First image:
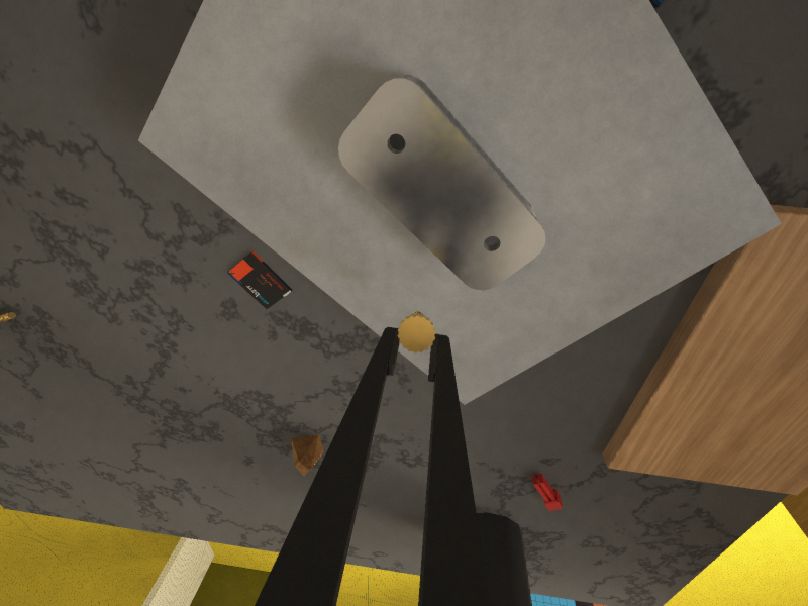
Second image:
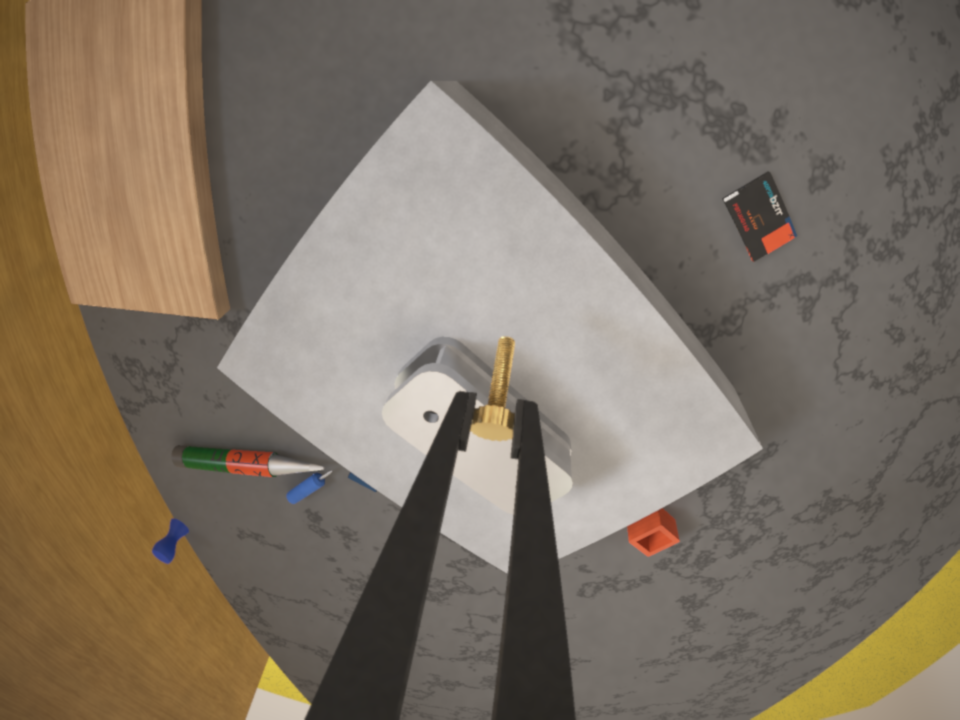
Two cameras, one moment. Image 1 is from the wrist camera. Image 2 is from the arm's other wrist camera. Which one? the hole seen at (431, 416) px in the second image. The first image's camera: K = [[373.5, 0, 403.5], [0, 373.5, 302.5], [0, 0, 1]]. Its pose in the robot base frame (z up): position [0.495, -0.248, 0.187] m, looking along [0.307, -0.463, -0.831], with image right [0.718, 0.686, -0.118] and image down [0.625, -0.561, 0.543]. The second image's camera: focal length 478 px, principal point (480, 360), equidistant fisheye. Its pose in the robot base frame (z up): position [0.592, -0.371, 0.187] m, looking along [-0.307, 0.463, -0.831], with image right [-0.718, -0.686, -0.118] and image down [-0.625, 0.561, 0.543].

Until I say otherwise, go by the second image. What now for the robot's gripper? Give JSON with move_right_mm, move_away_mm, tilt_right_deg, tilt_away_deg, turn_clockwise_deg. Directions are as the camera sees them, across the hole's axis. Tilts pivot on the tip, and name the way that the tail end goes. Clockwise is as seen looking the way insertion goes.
{"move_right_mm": -17.4, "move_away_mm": 36.5, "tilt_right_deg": -2, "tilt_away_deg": -25, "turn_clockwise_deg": 0}
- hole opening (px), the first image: (492, 243)
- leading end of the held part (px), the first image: (417, 317)
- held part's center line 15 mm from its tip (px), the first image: (417, 325)
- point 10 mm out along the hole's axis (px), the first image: (494, 256)
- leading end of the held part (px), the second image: (507, 340)
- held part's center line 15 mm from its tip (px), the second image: (499, 385)
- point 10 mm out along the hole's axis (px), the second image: (424, 436)
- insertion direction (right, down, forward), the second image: [0.12, -0.54, 0.83]
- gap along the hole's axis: 1.1 mm
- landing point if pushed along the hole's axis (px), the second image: (507, 338)
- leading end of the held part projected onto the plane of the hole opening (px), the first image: (418, 315)

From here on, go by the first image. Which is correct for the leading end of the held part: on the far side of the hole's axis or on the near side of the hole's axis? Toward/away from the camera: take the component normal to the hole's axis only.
far side
